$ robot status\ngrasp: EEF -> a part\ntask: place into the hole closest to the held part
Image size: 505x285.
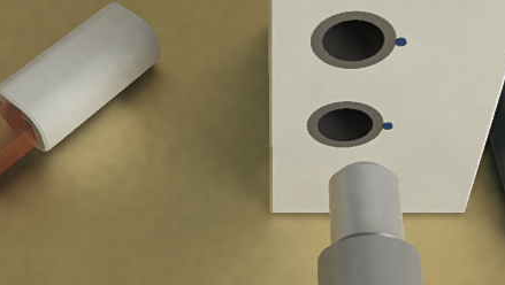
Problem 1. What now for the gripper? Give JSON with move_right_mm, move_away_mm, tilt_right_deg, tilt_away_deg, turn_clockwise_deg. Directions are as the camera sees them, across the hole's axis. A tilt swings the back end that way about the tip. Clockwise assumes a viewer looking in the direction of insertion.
{"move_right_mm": 0.1, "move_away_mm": 0.0, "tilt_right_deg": 0, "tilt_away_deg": 0, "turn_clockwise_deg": 0}
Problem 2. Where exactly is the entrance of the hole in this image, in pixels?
[353, 40]
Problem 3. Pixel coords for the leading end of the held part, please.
[362, 175]
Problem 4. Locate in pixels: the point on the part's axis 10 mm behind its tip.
[367, 235]
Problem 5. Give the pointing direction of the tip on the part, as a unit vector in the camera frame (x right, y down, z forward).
[-0.01, -0.71, 0.70]
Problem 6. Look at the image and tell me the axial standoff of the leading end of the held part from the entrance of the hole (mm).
27.0
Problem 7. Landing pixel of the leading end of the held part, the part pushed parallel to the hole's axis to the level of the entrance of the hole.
[352, 41]
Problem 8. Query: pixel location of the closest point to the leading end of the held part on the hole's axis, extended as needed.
[363, 175]
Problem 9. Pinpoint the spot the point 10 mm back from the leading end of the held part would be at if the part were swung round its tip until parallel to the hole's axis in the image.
[367, 235]
